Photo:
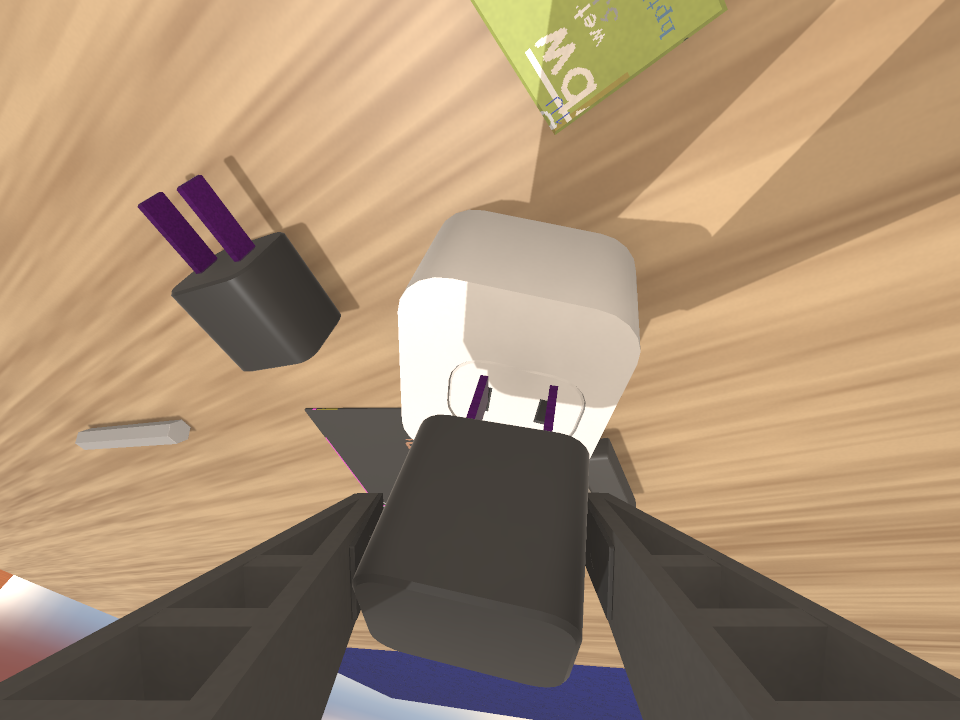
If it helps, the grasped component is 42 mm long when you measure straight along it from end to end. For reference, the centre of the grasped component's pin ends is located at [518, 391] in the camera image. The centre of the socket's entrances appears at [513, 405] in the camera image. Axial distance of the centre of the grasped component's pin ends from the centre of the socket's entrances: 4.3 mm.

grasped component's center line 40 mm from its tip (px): [467, 616]
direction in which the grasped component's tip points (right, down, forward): [0.22, -0.61, 0.76]
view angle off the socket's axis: 50°
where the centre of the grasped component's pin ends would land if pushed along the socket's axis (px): [521, 375]
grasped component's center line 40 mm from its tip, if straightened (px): [469, 628]
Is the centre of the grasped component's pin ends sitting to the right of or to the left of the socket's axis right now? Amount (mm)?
0 mm
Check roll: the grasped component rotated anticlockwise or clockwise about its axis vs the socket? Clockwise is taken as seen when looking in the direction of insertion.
anticlockwise
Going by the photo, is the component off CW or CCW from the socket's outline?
It's off 7° CCW.
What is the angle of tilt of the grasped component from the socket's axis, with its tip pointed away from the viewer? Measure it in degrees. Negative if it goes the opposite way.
5
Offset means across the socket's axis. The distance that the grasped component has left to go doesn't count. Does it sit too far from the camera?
No.
